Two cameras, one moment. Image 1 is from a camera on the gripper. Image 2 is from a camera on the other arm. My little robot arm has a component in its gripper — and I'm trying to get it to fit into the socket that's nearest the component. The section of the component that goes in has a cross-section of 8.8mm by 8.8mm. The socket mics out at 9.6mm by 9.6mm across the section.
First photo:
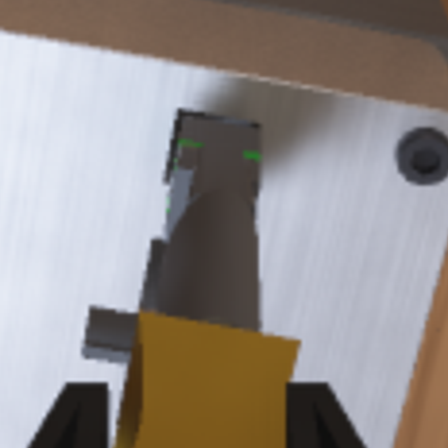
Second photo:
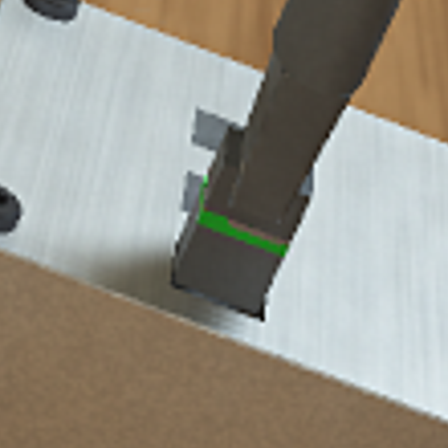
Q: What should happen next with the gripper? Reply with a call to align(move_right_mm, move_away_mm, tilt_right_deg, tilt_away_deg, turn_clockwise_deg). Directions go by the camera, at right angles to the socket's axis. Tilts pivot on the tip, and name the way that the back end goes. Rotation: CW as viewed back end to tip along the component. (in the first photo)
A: align(-0.4, -0.1, 0, 0, 0)
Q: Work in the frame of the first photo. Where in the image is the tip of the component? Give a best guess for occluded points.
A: x=214, y=155
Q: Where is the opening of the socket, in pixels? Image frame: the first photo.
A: x=211, y=153
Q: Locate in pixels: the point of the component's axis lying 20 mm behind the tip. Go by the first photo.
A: x=210, y=244
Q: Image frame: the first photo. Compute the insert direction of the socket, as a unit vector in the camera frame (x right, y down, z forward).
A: [0.03, -0.30, 0.95]
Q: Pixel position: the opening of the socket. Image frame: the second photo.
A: x=219, y=281
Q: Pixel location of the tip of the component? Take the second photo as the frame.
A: x=216, y=278
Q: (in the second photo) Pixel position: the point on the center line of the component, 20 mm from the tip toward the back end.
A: x=296, y=101
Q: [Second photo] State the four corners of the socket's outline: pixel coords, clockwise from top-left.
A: x=176, y=241, x=267, y=276, x=264, y=322, x=169, y=285
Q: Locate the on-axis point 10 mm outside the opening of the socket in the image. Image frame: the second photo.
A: x=259, y=194
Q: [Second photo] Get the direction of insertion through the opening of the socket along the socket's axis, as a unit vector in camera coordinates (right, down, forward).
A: [-0.34, 0.84, 0.43]
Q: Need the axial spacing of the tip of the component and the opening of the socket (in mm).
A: 0
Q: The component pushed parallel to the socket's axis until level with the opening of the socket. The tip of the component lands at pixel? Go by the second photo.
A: x=215, y=279
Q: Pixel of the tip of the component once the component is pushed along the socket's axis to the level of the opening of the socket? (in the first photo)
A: x=214, y=154
